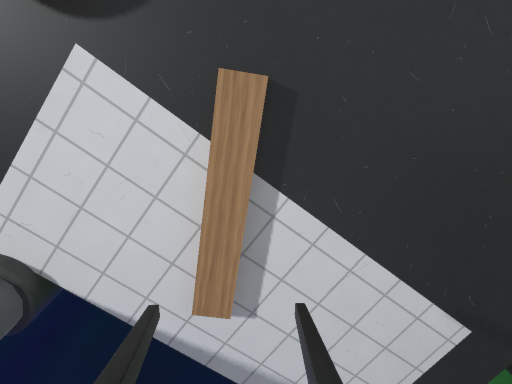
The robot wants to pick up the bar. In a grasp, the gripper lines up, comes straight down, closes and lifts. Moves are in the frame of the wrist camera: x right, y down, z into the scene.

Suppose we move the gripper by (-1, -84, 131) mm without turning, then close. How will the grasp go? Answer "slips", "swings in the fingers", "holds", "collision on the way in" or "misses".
holds

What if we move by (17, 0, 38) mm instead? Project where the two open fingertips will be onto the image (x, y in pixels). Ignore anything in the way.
(209, 284) and (315, 283)

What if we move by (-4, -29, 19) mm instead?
(163, 241) and (283, 241)
